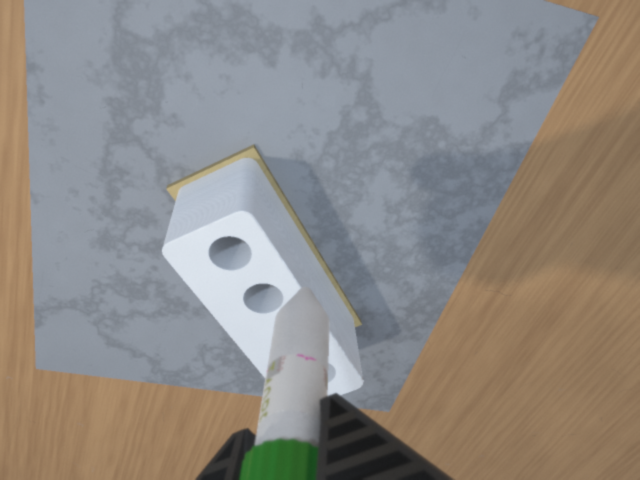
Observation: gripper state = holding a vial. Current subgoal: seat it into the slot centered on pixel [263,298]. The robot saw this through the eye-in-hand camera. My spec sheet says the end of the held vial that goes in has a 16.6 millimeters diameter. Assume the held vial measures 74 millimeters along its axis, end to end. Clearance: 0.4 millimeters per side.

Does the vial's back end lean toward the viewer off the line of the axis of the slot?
Yes

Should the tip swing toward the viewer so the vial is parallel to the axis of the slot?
Yes

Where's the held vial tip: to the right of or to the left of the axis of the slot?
Right

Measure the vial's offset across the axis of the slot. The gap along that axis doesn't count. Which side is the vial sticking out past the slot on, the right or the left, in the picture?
right

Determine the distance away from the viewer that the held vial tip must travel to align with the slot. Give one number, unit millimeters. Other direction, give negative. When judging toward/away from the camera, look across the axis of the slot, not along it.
42.7

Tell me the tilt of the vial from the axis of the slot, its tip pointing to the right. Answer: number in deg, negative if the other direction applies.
6

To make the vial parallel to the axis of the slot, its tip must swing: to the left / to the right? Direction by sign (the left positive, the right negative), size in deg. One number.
6

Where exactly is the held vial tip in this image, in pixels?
[305, 291]

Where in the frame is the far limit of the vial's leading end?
[305, 296]

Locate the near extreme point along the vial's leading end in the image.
[305, 286]

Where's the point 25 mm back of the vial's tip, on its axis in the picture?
[300, 346]

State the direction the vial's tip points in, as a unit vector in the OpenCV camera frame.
[0.04, -0.55, 0.84]

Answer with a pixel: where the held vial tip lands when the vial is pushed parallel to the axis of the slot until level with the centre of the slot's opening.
[300, 215]
